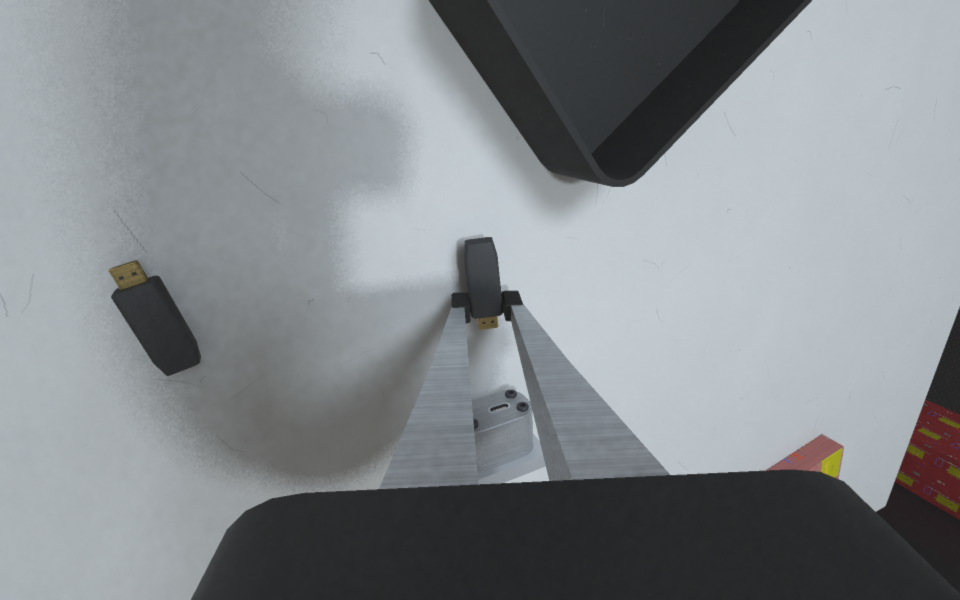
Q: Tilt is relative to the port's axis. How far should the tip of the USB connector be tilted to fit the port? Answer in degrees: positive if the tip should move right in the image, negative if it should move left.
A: -2.7°

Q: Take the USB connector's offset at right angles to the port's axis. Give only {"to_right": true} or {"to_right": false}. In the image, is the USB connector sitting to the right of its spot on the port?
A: {"to_right": false}

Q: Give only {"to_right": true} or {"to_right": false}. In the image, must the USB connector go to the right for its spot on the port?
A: {"to_right": true}

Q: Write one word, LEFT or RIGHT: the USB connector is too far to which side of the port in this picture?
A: LEFT

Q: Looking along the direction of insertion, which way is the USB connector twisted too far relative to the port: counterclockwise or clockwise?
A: clockwise

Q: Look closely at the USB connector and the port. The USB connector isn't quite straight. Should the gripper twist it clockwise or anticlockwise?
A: anticlockwise

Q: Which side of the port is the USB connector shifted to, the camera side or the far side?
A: The far side, 2.9 mm.
